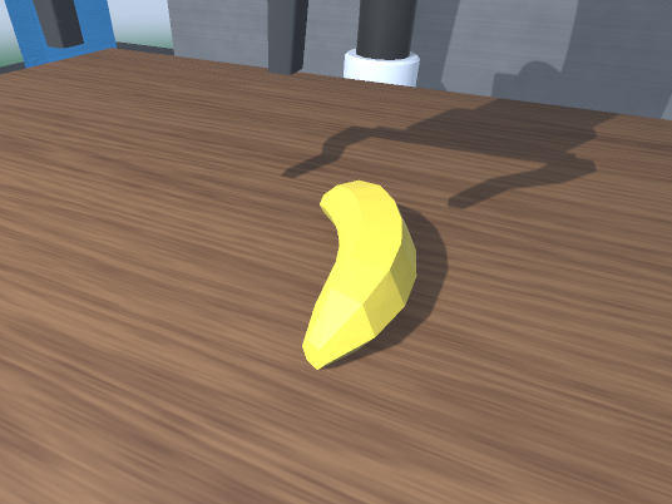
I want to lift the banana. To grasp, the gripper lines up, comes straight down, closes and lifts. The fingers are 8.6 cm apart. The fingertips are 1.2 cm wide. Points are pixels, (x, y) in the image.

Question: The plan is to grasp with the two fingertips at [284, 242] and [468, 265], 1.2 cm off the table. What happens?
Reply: It's held firmly, and lifts cleanly.
